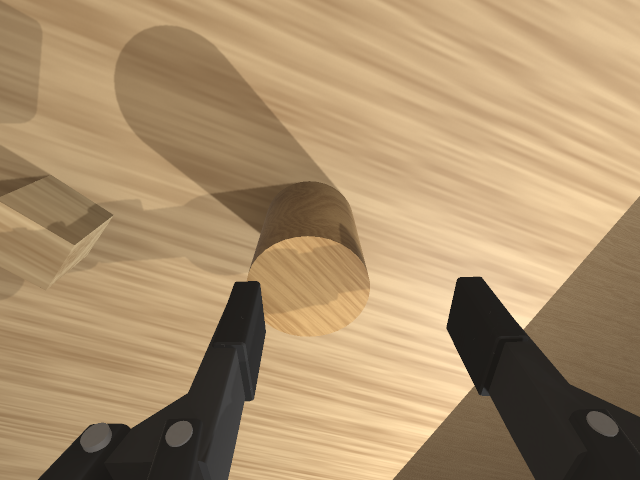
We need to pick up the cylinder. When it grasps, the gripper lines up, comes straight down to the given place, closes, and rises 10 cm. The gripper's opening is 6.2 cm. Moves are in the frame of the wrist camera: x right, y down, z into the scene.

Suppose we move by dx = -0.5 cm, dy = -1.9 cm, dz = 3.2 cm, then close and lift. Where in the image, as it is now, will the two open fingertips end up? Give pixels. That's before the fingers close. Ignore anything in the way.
(265, 247) and (410, 244)

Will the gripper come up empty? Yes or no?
Yes

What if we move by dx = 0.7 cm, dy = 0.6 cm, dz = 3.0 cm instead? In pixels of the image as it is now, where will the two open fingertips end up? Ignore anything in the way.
(291, 308) and (439, 305)
